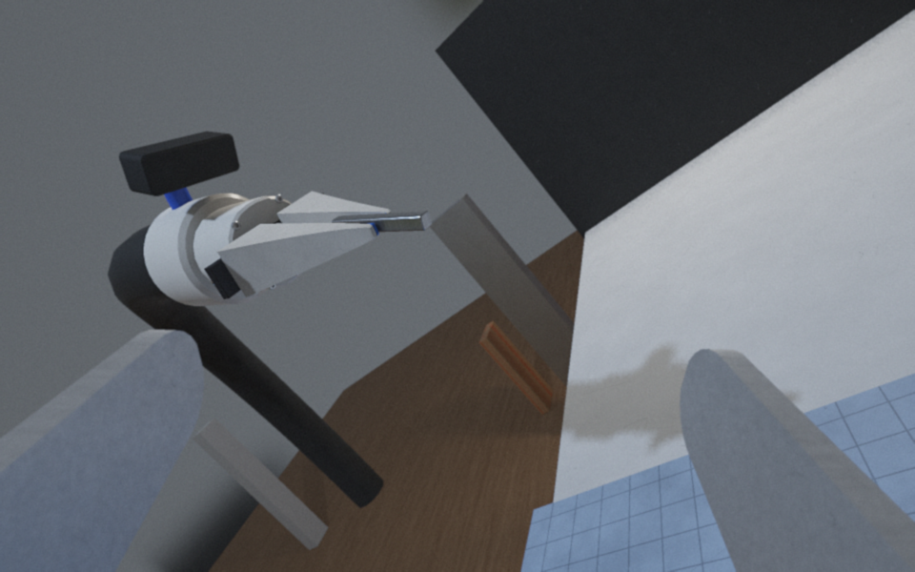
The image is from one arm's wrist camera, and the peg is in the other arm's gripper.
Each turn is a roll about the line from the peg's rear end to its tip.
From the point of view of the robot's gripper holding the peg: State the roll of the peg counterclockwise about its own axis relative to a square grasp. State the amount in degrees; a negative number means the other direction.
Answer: 4
